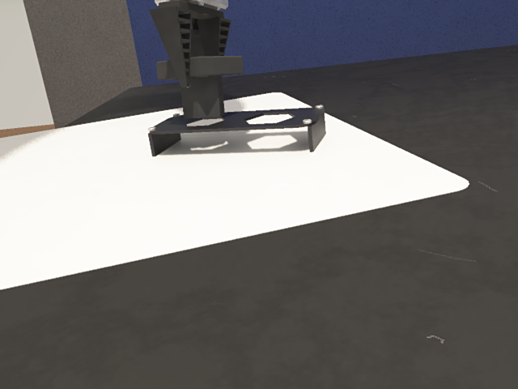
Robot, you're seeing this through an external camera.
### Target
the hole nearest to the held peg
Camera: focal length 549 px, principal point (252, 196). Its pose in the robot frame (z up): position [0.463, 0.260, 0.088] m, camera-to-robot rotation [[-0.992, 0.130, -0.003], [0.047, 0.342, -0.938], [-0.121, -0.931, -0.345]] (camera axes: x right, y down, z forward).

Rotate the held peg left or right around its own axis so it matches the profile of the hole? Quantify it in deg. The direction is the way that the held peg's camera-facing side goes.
Right, 21°
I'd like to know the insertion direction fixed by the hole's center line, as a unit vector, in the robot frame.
[0.00, 0.00, -1.00]
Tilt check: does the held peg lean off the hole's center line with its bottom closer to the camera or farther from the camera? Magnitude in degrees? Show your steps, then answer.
If it were straight, the held peg would be seen about 79° from end-on
It's seen about 87° from end-on
Its upper end leans 87 - 79 = 8° farther from the camera, so its bottom points closer to the camera
So: Closer, 8°
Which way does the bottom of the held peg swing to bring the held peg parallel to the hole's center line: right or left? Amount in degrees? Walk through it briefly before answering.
Bottom at (204, 116)
30 mm back along its center line: (201, 79)
If it were straight, that would be at (199, 80)
The difference has a component of 2.3 px right
At about 1.23 px/mm, that's 2.3 / 1.23 = 1.9 mm
Its upper end leans asin(1.9 / 30) = 4° that way, so its bottom points left
So: Right, 4°
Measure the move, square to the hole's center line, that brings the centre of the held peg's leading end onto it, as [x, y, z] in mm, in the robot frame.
[0.1, 2.6, 0.0]
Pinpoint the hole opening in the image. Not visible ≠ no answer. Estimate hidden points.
(204, 120)
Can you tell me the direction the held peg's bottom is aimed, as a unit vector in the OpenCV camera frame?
[0.07, 0.98, 0.20]
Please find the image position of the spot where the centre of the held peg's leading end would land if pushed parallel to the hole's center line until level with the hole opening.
(205, 120)
